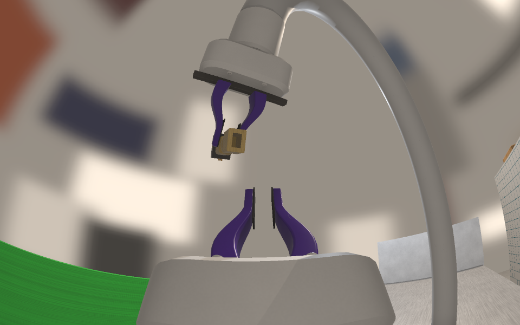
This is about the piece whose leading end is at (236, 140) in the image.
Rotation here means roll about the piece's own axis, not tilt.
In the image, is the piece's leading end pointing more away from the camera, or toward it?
toward
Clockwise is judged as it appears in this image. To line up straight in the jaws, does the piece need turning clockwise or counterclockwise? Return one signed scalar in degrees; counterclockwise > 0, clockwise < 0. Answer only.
-8.0
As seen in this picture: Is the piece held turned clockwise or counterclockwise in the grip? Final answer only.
counterclockwise
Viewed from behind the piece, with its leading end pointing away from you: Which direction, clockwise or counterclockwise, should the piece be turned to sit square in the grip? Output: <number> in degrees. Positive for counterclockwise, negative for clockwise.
8.0
